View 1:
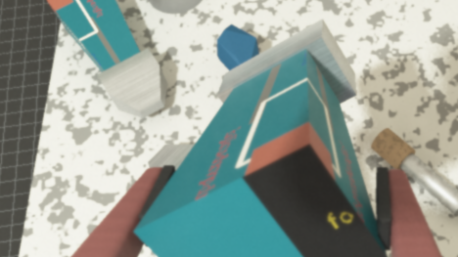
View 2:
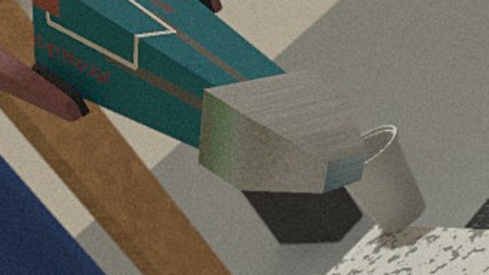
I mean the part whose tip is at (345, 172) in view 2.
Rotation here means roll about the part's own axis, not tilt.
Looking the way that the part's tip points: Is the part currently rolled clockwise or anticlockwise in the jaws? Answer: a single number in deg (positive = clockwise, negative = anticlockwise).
-29.1
